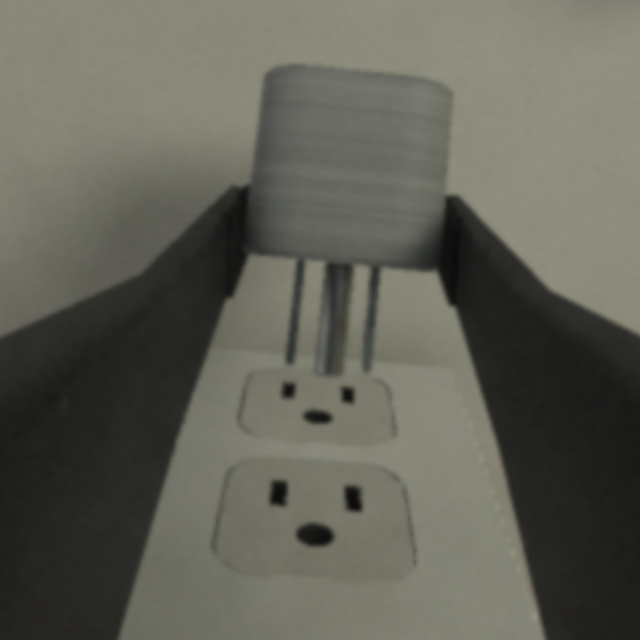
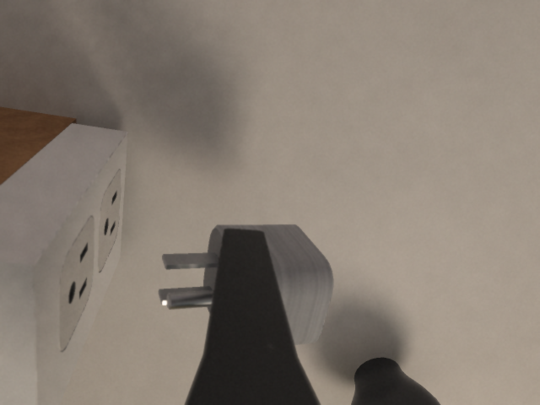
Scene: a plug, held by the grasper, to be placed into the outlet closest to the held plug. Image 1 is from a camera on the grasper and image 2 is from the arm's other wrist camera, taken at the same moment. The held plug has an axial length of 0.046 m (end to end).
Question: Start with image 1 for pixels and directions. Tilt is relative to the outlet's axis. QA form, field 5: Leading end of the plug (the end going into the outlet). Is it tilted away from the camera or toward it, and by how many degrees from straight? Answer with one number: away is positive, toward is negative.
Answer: -17°
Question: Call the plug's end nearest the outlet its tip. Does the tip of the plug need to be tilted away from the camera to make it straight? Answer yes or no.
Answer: yes
